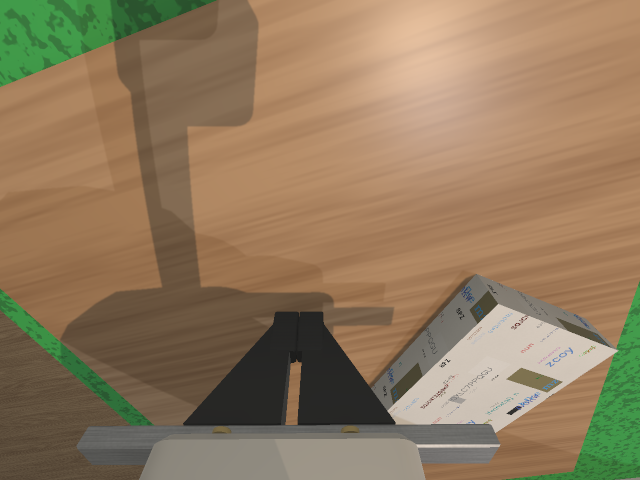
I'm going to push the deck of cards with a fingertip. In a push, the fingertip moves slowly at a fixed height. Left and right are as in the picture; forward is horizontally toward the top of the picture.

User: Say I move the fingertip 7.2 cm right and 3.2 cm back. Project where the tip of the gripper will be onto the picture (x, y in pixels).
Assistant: (449, 364)

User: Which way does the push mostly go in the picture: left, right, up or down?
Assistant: right

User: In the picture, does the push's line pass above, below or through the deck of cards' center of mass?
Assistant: Through it

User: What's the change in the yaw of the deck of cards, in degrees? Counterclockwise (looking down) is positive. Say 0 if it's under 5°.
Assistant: 0
